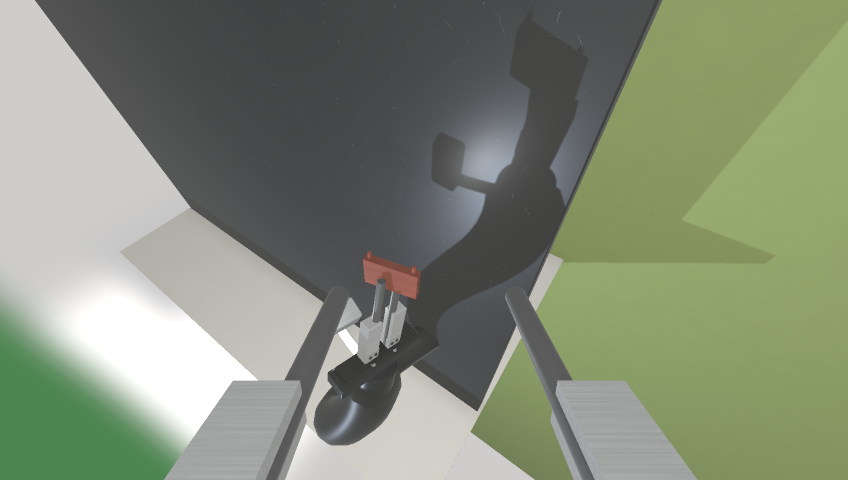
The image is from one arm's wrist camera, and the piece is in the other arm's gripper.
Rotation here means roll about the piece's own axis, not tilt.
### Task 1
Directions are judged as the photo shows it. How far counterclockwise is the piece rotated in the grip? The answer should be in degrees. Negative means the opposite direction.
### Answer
26.5
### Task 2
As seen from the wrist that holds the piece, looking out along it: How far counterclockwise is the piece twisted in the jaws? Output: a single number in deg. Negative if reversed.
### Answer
-26.5
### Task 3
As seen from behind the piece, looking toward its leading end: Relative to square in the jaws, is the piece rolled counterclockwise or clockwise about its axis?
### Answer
clockwise
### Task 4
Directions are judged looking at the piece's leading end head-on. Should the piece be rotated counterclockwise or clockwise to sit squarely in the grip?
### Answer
clockwise
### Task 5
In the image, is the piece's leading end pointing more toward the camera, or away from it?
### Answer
toward
